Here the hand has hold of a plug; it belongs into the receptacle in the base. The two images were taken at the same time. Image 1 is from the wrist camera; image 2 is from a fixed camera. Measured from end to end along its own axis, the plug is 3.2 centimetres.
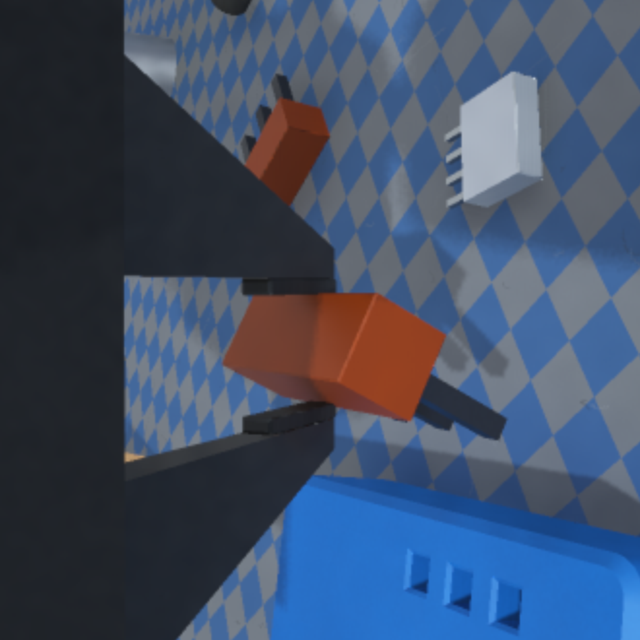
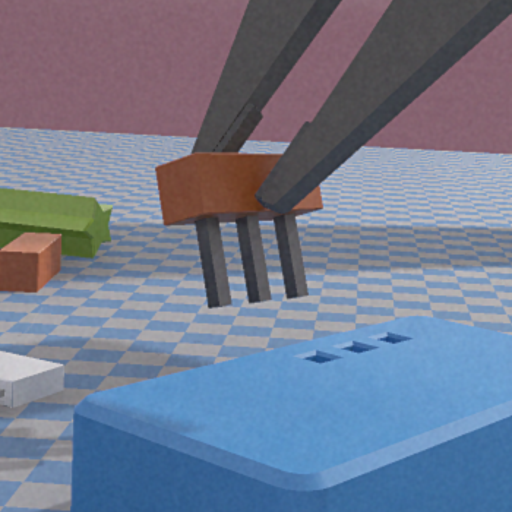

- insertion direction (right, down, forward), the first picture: [0.88, 0.14, 0.46]
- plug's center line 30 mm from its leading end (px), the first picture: (300, 337)
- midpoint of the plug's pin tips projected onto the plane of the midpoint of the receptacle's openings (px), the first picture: (471, 421)
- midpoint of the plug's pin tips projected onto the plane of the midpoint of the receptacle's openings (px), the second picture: (259, 323)
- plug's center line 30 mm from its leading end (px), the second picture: (238, 167)

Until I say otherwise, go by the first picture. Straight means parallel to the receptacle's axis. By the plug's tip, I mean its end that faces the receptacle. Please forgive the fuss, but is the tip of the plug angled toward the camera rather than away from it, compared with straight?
No

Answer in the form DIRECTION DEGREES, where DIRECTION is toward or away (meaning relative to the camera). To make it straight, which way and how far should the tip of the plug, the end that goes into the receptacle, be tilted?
toward 5
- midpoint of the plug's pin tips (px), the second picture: (260, 301)
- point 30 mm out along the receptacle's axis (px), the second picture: (363, 201)
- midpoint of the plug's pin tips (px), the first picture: (447, 419)
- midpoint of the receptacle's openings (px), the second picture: (355, 346)
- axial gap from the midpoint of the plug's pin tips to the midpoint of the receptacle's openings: 4.7 mm
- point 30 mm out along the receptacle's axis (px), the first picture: (289, 587)
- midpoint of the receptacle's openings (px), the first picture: (457, 588)

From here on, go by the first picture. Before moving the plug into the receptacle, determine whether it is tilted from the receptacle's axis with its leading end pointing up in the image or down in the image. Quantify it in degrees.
down, 19 deg

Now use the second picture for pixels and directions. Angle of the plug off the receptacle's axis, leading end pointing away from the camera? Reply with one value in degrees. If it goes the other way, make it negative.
-15

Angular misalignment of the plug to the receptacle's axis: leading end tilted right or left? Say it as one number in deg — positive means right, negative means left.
+13

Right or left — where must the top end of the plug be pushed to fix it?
It must be pushed to the right.
